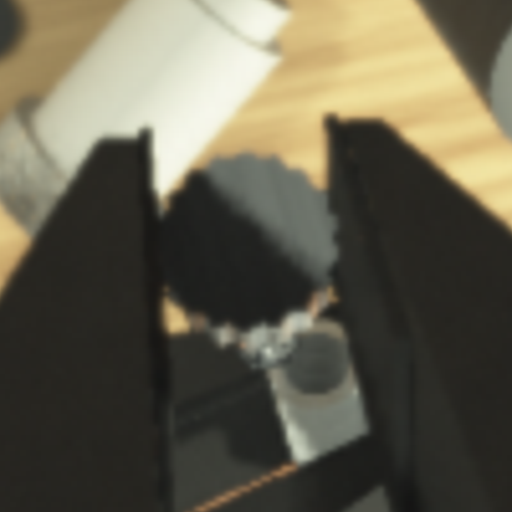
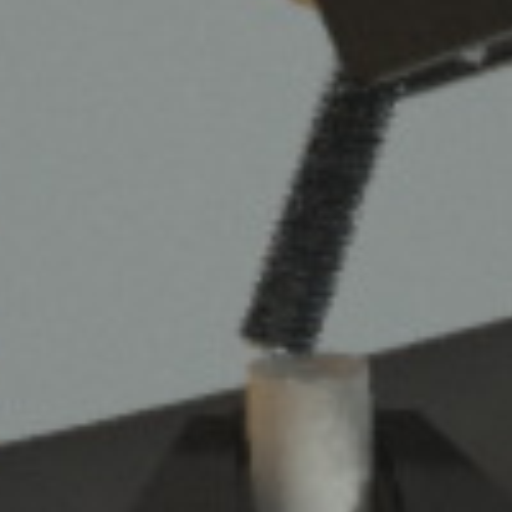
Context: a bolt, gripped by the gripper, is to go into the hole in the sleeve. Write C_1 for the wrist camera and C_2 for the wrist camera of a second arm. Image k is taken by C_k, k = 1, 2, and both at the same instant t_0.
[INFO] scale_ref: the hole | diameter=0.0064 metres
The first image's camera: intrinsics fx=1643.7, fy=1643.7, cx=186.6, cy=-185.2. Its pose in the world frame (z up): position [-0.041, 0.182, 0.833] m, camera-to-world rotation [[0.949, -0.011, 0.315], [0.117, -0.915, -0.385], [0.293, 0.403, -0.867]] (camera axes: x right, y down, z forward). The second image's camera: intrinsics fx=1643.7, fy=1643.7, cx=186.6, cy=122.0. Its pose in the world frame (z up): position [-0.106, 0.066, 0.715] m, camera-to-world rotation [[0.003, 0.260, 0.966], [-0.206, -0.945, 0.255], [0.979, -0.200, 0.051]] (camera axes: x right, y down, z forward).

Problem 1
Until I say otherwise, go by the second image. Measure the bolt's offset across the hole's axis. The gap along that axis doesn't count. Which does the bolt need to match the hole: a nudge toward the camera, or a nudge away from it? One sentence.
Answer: It needs a nudge away from the camera.
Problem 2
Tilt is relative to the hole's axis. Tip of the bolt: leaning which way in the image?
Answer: Left
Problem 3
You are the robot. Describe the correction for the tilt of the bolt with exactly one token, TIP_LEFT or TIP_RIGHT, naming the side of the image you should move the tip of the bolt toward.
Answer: TIP_RIGHT
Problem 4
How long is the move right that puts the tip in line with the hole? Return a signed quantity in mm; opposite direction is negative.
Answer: 2
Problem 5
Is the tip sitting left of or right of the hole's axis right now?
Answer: left
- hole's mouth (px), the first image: [316, 363]
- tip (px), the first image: [268, 337]
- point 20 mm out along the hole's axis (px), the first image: [279, 230]
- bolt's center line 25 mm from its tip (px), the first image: [249, 254]
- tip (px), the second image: [274, 346]
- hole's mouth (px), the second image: [308, 366]
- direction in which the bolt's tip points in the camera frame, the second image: [-0.31, 0.94, 0.12]
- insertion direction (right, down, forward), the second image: [0.03, 0.99, 0.12]
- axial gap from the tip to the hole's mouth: 2 mm
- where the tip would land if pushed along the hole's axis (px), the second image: [275, 380]
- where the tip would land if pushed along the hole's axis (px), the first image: [273, 353]
